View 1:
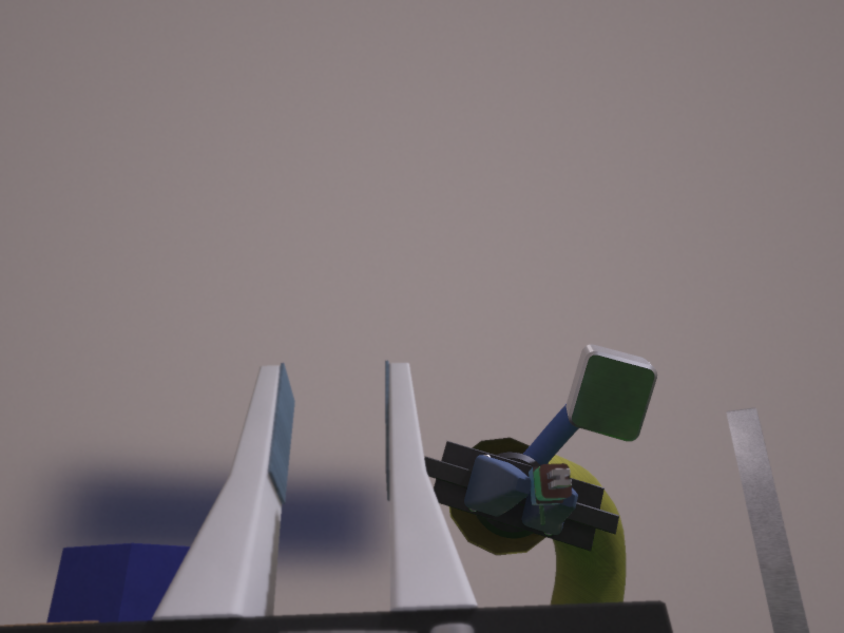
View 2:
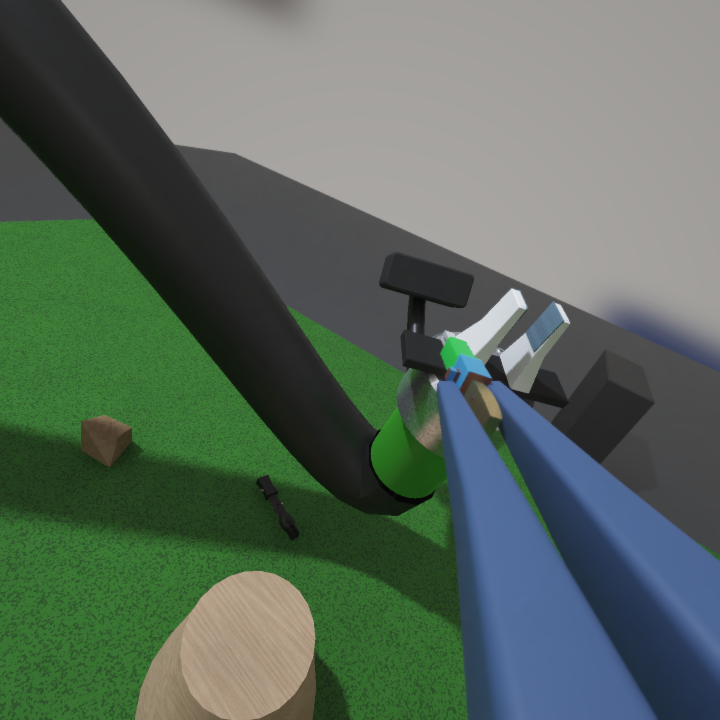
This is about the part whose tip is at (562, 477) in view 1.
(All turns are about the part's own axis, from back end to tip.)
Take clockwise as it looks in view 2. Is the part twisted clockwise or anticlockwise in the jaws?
clockwise

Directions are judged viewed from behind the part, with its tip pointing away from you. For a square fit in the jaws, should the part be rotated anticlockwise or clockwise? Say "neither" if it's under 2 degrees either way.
anticlockwise
